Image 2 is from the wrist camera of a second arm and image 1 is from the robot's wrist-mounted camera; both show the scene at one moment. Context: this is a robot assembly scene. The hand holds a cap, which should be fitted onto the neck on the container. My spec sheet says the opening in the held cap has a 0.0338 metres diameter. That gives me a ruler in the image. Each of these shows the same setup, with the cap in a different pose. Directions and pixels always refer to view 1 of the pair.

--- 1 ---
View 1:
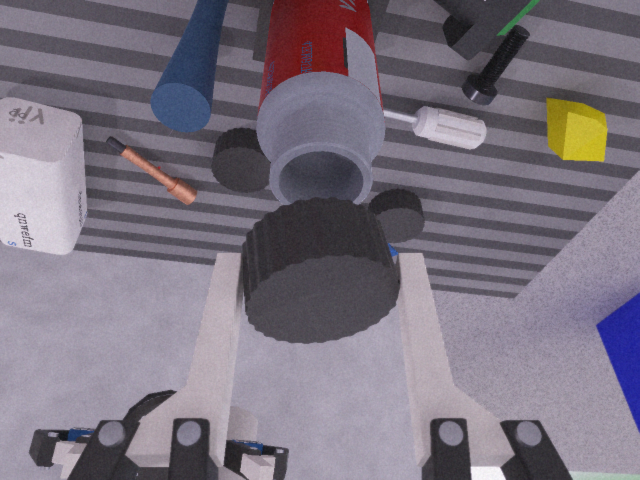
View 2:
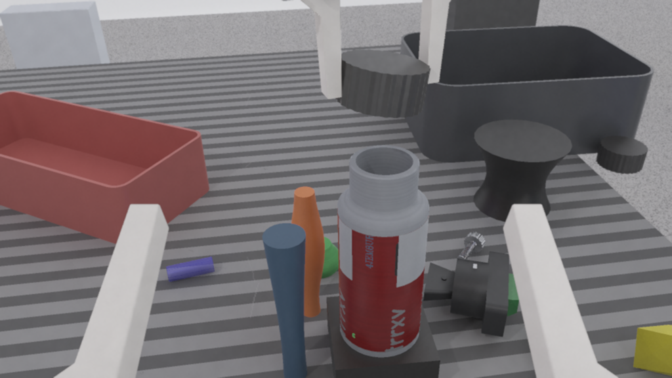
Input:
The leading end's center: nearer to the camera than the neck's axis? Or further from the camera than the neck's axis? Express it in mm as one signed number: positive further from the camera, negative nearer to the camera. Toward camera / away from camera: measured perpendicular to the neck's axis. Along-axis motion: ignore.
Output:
-3.2

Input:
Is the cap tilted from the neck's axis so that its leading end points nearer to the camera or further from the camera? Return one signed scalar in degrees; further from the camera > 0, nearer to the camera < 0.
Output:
2

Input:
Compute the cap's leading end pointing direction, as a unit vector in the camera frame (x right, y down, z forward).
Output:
[-0.15, -0.75, 0.64]

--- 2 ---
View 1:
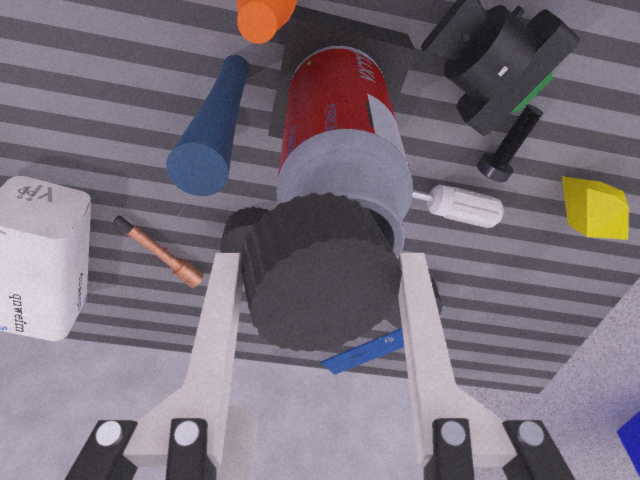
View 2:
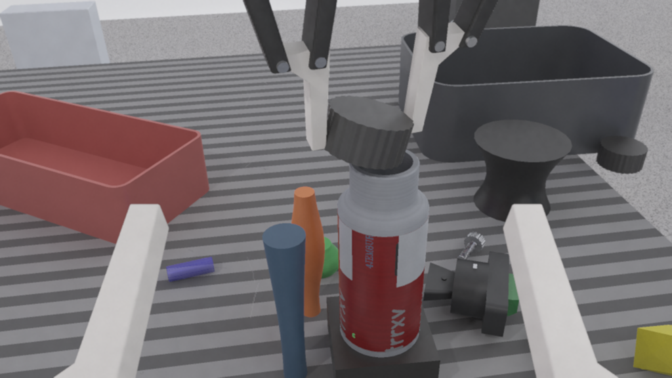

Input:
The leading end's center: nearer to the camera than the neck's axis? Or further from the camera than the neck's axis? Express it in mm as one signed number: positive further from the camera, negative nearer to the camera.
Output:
-2.8

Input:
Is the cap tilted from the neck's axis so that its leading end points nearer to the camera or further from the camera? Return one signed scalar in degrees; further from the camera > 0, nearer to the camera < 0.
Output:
-1

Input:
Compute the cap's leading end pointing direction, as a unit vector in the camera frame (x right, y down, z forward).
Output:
[-0.26, -0.62, 0.74]
